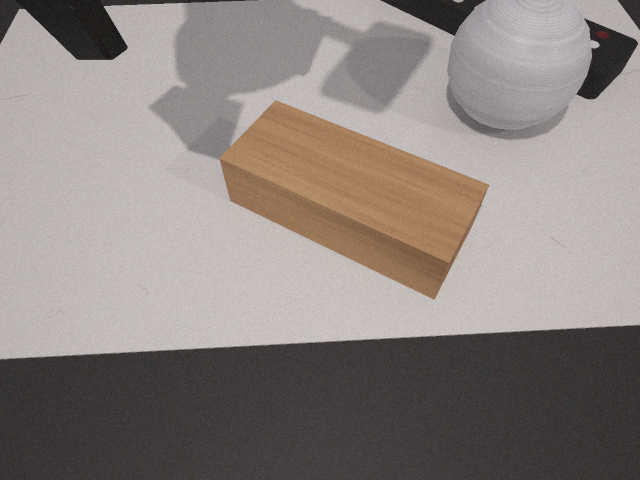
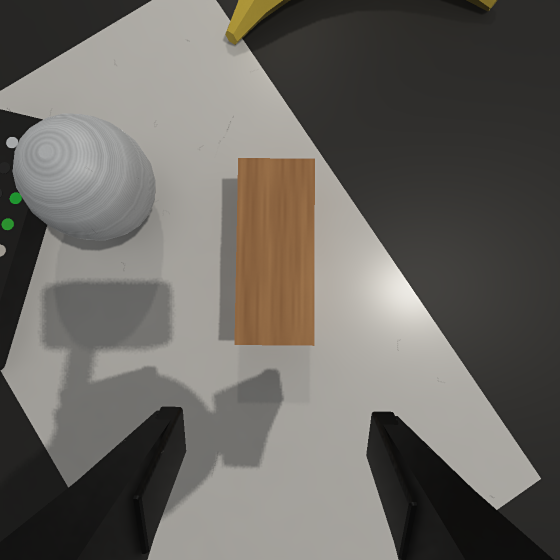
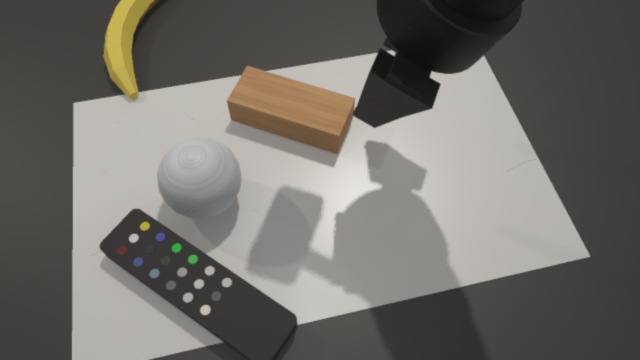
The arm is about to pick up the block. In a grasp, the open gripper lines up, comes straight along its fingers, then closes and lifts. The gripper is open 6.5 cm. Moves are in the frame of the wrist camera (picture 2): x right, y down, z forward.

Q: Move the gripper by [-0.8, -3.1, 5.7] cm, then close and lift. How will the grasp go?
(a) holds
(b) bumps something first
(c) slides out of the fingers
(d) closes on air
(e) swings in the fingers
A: a

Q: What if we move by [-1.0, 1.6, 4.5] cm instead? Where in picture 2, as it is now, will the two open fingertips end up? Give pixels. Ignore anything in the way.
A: [194, 415] and [322, 418]

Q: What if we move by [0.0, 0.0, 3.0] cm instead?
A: [206, 396] and [348, 399]

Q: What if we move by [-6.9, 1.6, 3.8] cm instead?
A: [67, 422] and [201, 425]

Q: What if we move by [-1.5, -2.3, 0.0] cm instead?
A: [141, 365] and [325, 370]

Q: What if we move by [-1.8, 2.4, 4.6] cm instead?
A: [178, 430] and [306, 433]

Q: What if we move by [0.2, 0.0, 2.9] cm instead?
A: [210, 397] and [353, 400]

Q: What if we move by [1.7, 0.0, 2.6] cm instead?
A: [241, 400] and [389, 403]

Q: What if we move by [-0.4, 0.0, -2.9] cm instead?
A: [132, 485] and [384, 491]
